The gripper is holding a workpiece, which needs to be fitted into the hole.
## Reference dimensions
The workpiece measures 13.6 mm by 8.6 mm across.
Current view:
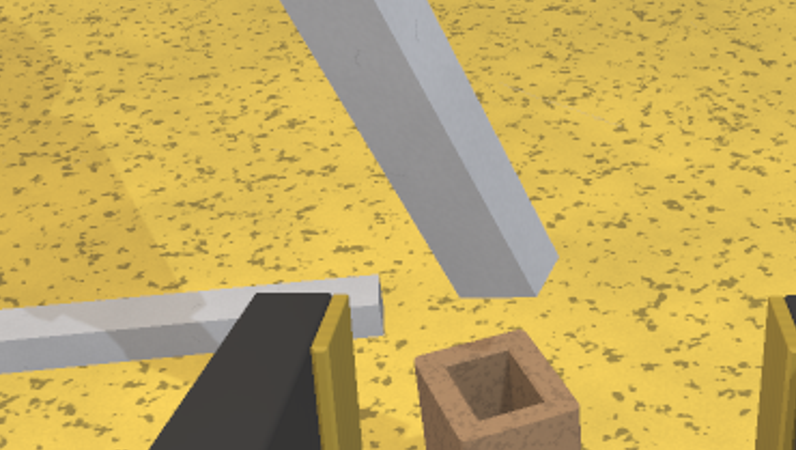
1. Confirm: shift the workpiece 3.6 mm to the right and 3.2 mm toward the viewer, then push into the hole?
Not yet. That move goes the wrong way. Tilt the workpiece's upper end 21 degrees to the right and 5 degrees away from the viewer, pivoting on its bottom. Roll it 42 degrees clockwise, as seen from its upper end. Move the workpiece 3.6 mm to the left and 3.2 mm toward the viewer. Then push it straight in.
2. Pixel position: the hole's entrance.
x=494, y=382
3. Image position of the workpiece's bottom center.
x=509, y=277
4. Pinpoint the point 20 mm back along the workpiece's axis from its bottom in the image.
x=449, y=170
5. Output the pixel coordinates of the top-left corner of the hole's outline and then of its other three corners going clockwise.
x=445, y=364, x=508, y=347, x=545, y=400, x=479, y=418
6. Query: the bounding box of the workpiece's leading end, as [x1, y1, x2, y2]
[460, 256, 559, 298]
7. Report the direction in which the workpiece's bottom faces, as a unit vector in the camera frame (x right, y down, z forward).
[0.35, 0.67, 0.65]
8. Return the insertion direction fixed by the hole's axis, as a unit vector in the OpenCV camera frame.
[0.01, 0.80, 0.60]
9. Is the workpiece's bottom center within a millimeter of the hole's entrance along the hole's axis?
No
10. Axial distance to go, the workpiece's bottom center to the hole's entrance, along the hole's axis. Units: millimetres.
16.4 mm
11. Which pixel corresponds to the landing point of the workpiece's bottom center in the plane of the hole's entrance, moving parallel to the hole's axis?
x=516, y=368
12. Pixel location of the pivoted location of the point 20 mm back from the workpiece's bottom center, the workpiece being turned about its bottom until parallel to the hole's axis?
x=499, y=153
